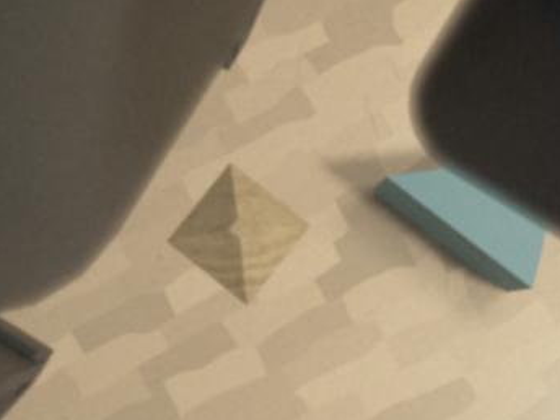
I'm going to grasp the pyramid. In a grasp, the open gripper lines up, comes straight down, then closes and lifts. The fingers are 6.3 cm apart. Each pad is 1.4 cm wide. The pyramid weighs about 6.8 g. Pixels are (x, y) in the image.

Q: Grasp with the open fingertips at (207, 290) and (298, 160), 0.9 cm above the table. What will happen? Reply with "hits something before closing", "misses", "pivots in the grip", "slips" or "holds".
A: slips
